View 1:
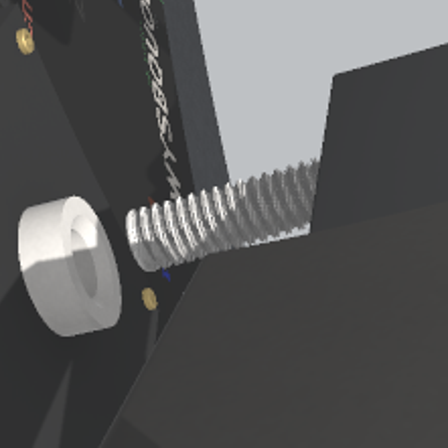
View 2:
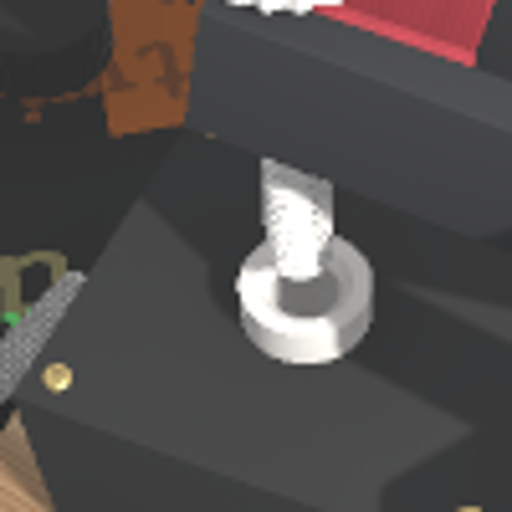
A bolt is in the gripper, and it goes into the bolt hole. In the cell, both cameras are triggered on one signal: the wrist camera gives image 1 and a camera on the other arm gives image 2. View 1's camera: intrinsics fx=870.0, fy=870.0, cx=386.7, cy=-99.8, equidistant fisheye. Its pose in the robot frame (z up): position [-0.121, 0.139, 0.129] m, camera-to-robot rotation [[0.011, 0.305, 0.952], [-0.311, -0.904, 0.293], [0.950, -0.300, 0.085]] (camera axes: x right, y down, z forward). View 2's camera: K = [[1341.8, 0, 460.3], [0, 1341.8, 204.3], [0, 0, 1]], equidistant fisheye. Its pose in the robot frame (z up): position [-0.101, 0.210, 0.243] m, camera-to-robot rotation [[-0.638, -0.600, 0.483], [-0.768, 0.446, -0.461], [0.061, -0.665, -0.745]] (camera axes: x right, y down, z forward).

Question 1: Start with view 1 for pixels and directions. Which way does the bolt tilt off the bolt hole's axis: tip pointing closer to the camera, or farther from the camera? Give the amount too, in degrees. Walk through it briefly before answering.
Tip at (138, 241)
20 mm back along its center line: (265, 206)
If it were straight, that would be at (265, 206)
The difference has a component of 0.0 px closer to the camera
At about 1.06 px/mm, that's 0.0 / 1.06 = 0.0 mm
Its tail end leans asin(0.0 / 20) = 0° that way
Answer: 0°

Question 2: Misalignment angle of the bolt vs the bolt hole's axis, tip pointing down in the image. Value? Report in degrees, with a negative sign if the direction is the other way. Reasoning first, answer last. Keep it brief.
Tip at (138, 241)
20 mm back along its center line: (265, 206)
If it were straight, that would be at (265, 206)
The difference has a component of 0.0 px down in the image
At about 6.87 px/mm, that's 0.0 / 6.87 = 0.0 mm
Its tail end leans asin(0.0 / 20) = 0° that way
Answer: 0

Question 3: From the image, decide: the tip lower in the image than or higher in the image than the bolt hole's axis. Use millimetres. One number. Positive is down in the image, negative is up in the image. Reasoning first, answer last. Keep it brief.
Tip at (138, 241), bolt hole at (92, 261)
Gap along the axis ≈ 8.2 mm
Pushed straight in, it lands at (88, 254)
Its miss has a component of 8.1 px up in the image
Scale that way ≈ 6.64 px/mm
Offset = 8.1 / 6.64 = 1.2 mm
Answer: -1.2
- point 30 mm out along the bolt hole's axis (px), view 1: (280, 210)
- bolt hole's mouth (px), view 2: (305, 281)
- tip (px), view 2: (300, 255)
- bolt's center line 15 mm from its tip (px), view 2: (297, 186)
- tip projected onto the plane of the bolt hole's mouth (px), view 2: (301, 289)
